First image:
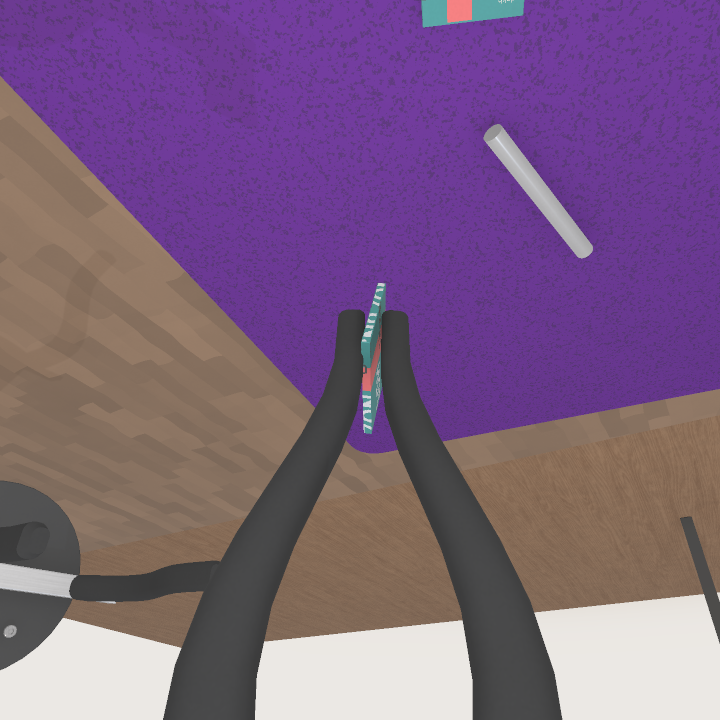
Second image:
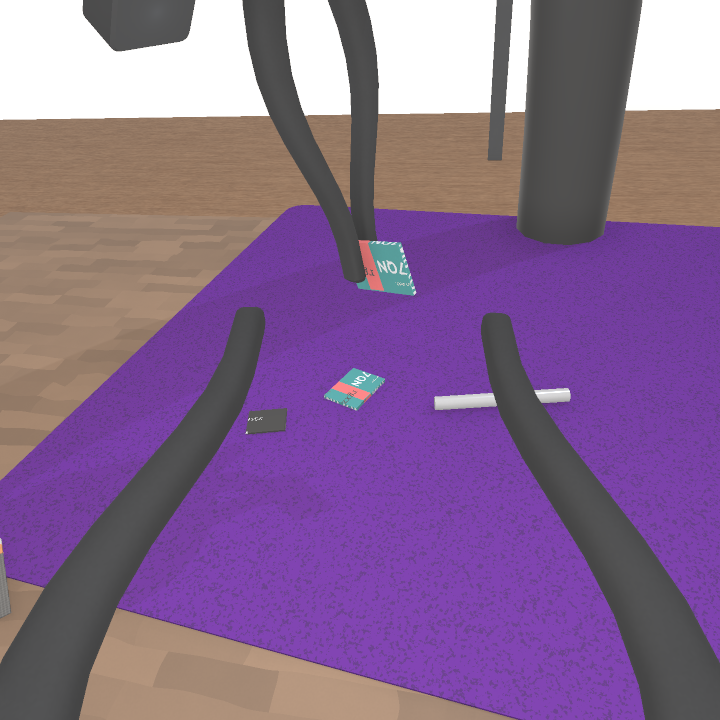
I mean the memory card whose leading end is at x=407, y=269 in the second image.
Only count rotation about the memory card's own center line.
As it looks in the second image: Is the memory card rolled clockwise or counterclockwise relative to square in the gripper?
Counterclockwise
